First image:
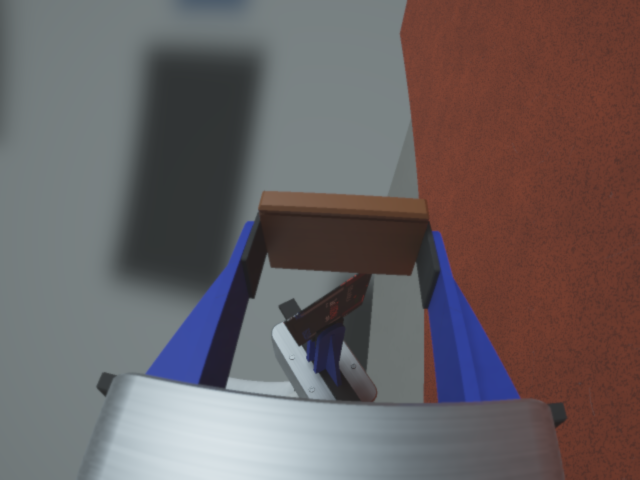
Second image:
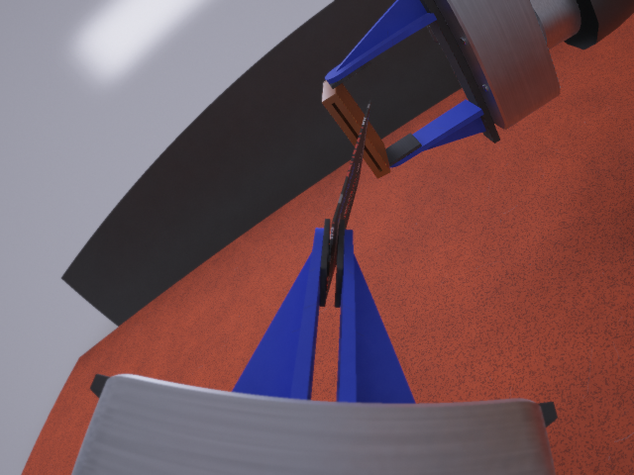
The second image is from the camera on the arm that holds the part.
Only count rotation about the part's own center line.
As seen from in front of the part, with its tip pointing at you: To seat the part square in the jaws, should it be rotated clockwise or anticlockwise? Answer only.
clockwise
